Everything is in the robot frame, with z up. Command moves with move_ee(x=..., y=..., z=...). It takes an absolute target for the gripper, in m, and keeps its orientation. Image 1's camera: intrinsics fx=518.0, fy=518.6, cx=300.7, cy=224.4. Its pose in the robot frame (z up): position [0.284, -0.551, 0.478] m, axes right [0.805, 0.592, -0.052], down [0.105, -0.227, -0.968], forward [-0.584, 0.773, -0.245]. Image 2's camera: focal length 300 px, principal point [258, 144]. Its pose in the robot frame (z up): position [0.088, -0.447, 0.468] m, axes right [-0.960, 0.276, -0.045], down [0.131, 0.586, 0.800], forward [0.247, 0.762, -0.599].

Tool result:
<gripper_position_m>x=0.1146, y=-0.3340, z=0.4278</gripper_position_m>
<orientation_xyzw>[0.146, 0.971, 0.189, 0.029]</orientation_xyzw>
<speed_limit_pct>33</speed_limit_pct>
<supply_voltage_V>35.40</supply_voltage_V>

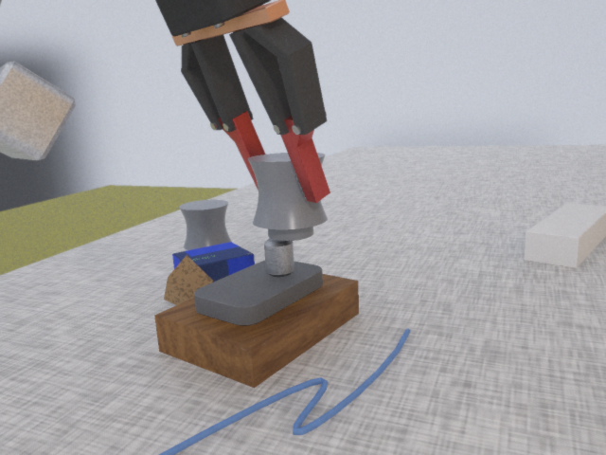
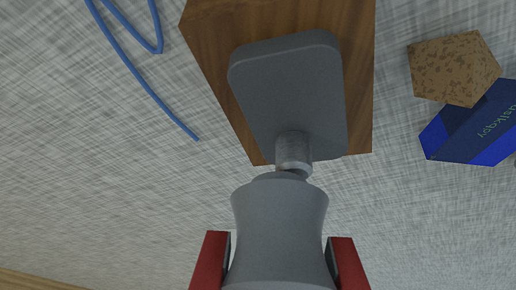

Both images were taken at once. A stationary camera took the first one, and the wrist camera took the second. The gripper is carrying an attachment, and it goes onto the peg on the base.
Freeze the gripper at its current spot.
move_ee(x=0.1146, y=-0.3340, z=0.4278)
